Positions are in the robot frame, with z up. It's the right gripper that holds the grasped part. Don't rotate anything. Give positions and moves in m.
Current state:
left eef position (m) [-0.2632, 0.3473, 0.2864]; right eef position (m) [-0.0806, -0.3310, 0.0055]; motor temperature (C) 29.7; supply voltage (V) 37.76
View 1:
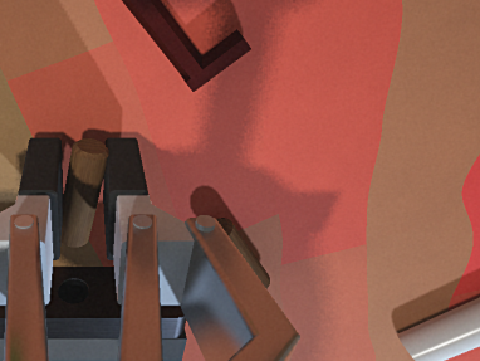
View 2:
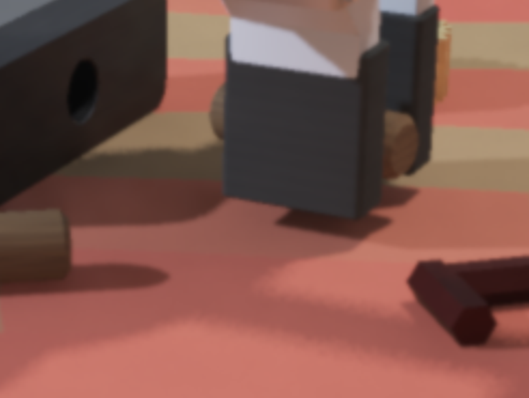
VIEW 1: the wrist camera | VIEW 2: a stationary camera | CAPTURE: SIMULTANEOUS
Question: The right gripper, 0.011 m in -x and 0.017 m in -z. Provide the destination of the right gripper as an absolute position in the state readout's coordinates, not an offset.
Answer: [-0.0916, -0.3310, -0.0115]
